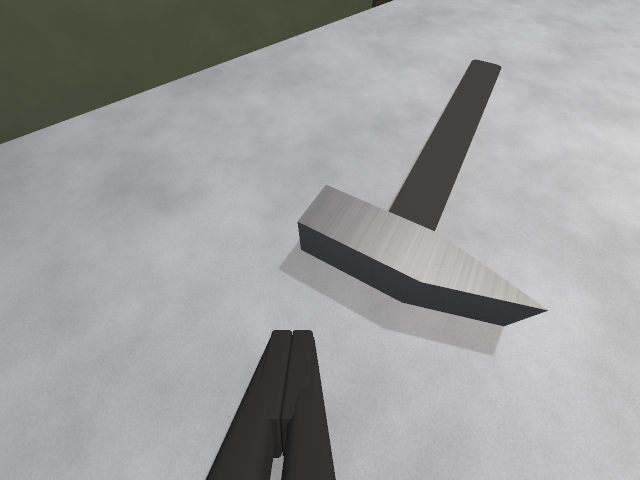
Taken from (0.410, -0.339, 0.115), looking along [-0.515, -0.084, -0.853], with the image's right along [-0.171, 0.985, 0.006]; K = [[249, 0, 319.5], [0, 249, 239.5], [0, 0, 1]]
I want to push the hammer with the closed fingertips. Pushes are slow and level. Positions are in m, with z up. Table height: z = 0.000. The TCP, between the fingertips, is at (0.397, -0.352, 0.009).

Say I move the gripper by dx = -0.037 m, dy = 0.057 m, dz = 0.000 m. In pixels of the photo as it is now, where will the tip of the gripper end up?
(434, 282)

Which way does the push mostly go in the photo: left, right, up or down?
right

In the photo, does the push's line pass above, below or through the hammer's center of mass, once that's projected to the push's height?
Below it

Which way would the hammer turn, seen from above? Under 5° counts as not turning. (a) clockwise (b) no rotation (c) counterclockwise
c

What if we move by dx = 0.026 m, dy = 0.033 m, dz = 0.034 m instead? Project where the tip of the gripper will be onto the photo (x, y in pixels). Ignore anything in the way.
(399, 478)

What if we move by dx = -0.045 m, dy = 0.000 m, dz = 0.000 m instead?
(313, 249)

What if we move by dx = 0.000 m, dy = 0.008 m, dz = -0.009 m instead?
(313, 353)
